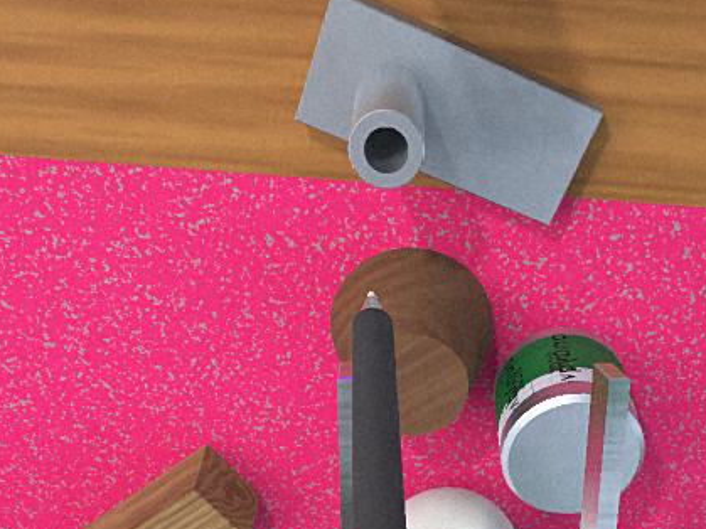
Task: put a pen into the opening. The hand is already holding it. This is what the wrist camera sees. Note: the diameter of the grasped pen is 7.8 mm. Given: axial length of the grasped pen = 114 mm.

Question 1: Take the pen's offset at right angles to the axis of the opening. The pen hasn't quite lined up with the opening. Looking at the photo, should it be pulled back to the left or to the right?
It should be pulled back to the right.
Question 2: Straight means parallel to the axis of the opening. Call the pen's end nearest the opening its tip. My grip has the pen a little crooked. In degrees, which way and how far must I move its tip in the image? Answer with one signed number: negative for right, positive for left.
-2.9°
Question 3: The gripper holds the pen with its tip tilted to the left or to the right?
The tip is tilted to the left.
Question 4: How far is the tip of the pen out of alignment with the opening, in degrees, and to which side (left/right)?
2.9 degrees, left
